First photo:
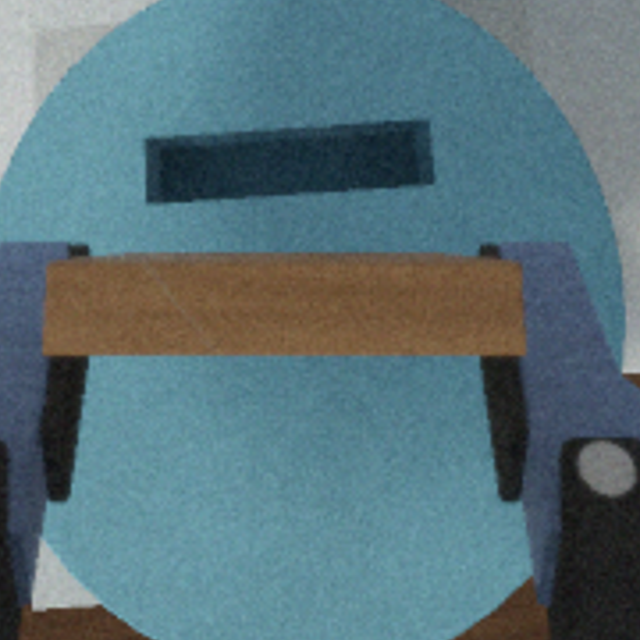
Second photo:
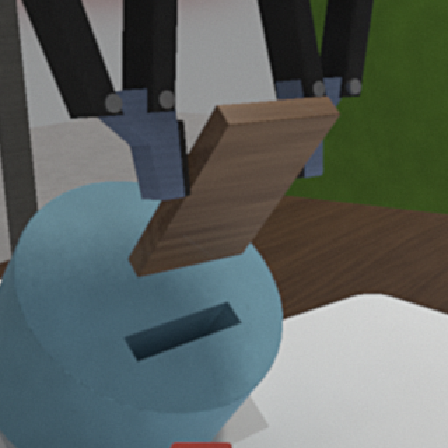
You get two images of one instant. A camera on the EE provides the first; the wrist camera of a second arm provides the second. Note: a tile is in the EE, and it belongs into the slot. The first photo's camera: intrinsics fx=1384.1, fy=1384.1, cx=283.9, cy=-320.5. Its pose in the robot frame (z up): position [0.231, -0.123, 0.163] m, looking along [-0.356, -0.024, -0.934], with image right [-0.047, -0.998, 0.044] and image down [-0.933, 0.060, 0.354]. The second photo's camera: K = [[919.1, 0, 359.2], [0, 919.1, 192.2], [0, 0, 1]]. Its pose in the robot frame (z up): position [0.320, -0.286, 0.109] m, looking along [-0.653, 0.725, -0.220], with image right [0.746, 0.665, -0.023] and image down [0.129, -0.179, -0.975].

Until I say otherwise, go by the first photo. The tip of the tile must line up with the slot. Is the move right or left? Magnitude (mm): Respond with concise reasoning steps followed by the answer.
Leading end at (284, 282), slot at (289, 161)
Gap along the axis ≈ 18.0 mm
Pushed straight in, it lands at (284, 278)
Its miss has a component of 4.9 px left
Scale that way ≈ 7.29 px/mm
Offset = 4.9 / 7.29 = 0.7 mm
Answer: 0.7 mm right
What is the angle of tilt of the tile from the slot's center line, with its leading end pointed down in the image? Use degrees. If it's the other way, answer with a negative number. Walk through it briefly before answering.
Leading end at (284, 282)
50 mm back along its center line: (284, 299)
If it were straight, that would be at (284, 299)
The difference has a component of 0.0 px down in the image
At about 12.23 px/mm, that's 0.0 / 12.23 = 0.0 mm
Its rear end leans asin(0.0 / 50) = 0° that way
Answer: 0
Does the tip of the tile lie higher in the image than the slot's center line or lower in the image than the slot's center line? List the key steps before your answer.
Leading end at (284, 282), slot at (289, 161)
Gap along the axis ≈ 18.0 mm
Pushed straight in, it lands at (284, 278)
Its miss has a component of 116.9 px down in the image
Scale that way ≈ 7.83 px/mm
Offset = 116.9 / 7.83 = 14.9 mm
Answer: lower
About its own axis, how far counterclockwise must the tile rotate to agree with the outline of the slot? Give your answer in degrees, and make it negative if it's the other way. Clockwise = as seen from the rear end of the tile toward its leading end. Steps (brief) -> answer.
Across its leading end, its midline runs from (129, 282) to (439, 282)
Matched to the slot, that would run from (129, 293) to (438, 271)
So it's rolled about 4° clockwise
Answer: +4
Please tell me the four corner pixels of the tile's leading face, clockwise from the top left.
(130, 252), (437, 252), (440, 312), (128, 312)
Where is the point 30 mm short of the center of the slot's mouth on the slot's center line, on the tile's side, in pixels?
(290, 148)
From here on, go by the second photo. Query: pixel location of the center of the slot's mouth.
(185, 329)
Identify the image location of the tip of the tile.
(187, 256)
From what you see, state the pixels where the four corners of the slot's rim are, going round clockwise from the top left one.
(123, 337), (227, 301), (241, 323), (137, 361)
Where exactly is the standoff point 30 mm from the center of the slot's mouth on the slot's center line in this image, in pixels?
(224, 273)
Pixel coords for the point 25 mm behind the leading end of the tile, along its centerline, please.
(220, 205)
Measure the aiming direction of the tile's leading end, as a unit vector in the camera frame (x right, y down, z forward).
[-0.49, 0.63, 0.60]
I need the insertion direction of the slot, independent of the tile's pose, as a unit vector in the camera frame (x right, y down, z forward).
[-0.49, 0.63, 0.60]
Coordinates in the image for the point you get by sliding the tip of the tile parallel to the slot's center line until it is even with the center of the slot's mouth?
(165, 290)
